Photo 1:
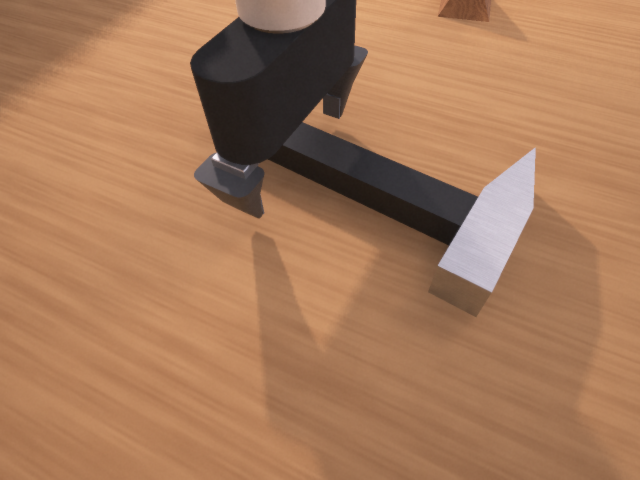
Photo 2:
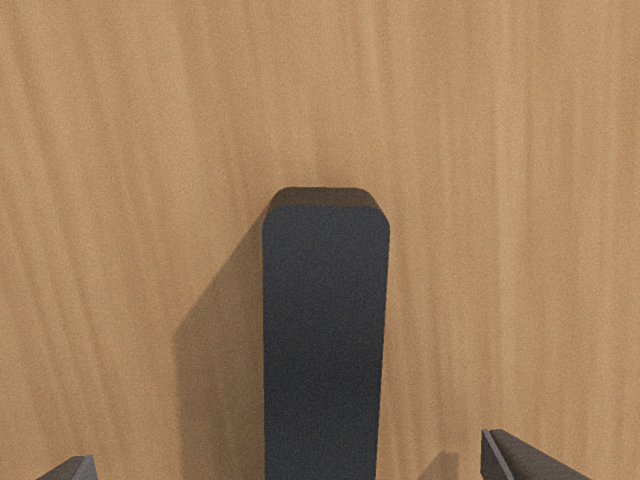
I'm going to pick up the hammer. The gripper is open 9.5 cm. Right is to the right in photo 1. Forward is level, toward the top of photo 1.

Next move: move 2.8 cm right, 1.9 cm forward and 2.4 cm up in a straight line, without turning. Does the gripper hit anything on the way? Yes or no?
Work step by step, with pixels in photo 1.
Path of the gripper's tip: (296, 159) to (339, 109)
Height above the table: 0.7 cm to 3.0 cm
Nothing is in the way.
Answer: No
